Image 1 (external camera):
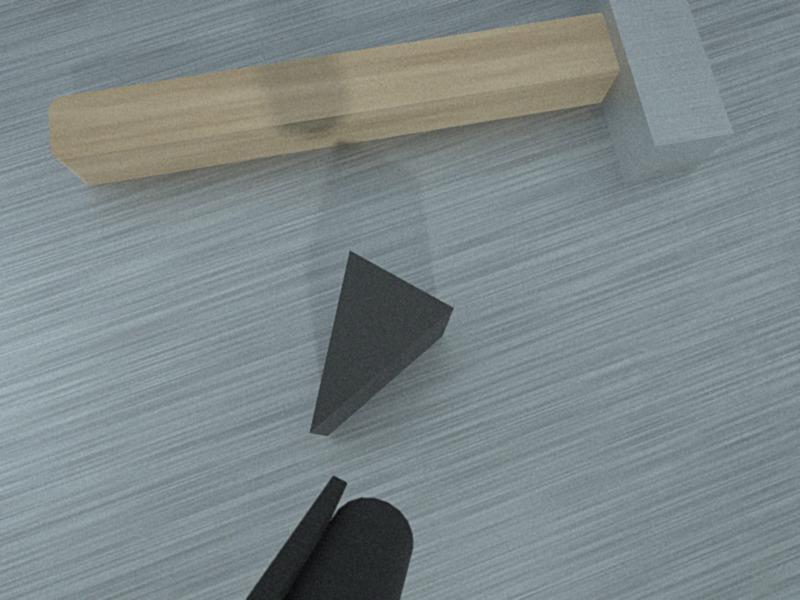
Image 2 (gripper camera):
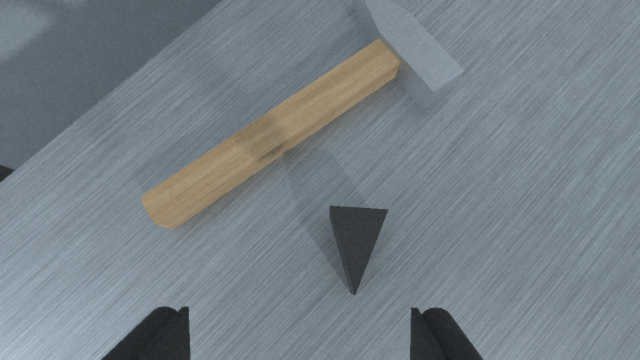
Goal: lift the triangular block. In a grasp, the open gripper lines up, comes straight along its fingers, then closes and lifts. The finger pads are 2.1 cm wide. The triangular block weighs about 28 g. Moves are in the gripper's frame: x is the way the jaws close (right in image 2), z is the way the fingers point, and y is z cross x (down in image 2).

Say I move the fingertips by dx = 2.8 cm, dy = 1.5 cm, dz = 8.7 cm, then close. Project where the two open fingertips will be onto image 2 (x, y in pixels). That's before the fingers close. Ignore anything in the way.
[292, 285] and [425, 285]

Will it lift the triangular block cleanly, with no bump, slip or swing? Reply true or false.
true

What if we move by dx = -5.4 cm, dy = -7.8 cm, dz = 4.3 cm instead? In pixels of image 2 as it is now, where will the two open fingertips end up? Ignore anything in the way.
[101, 122] and [272, 121]

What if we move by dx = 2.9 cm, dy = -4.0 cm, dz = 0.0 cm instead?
[268, 223] and [496, 223]
